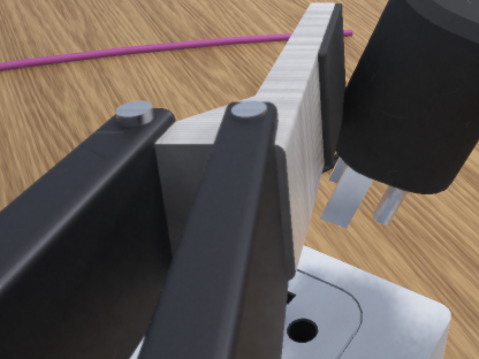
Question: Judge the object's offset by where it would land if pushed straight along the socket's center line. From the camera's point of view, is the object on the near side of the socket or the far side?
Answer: The far side.

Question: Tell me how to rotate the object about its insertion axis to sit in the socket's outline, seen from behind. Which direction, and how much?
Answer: Clockwise, 24 degrees

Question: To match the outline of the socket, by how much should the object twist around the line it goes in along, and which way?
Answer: Clockwise, 24°.

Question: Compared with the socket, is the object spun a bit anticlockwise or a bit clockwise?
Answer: anticlockwise

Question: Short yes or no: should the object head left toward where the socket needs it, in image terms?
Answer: Yes

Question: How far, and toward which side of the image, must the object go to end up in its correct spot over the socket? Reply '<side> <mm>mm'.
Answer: left 15.5mm

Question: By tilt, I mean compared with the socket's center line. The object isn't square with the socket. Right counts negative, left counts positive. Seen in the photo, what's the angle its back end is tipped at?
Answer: -17°

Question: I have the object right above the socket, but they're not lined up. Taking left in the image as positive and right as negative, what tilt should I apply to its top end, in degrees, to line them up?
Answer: 17°

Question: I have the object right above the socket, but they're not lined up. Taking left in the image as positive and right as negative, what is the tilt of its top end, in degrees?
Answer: -17°

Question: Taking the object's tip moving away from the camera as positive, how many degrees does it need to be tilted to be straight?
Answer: -8°

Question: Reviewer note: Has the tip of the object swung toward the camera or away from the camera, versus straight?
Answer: The tip has swung 8° away from the camera.

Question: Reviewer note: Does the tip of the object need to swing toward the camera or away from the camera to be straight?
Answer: The tip needs to swing 8° toward the camera.
